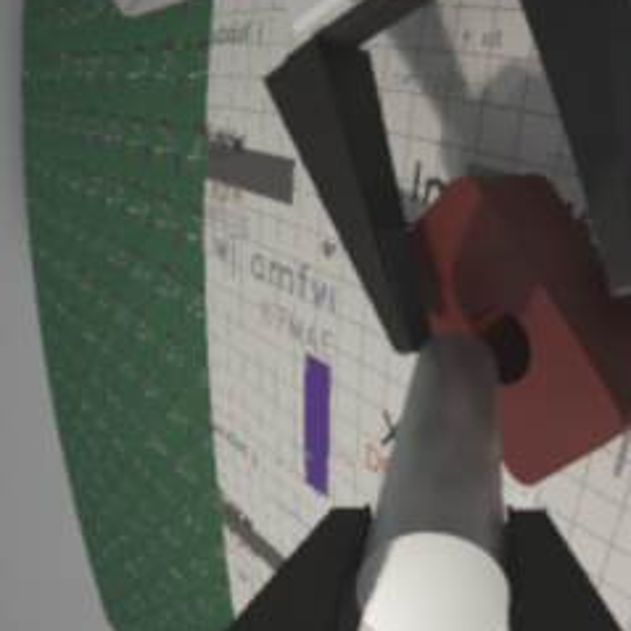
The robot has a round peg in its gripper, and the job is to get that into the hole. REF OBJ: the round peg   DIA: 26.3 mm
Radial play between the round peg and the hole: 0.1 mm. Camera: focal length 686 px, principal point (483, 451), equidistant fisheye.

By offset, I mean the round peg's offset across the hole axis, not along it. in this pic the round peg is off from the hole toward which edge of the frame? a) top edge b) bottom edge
b
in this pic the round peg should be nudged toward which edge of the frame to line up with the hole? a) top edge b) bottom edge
a
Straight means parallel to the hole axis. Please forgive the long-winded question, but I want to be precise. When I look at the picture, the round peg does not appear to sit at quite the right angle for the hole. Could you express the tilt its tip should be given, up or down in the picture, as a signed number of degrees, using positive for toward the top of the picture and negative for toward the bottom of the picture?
-17°
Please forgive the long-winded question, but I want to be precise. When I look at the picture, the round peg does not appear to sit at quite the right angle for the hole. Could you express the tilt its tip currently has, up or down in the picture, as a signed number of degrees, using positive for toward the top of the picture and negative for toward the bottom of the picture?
+17°
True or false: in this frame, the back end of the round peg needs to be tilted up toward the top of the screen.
True
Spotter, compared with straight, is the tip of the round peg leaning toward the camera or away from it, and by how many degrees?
Away from the camera, 37°
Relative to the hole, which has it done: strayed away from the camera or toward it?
away
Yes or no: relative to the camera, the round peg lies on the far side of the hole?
Yes
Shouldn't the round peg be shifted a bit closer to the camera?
Yes
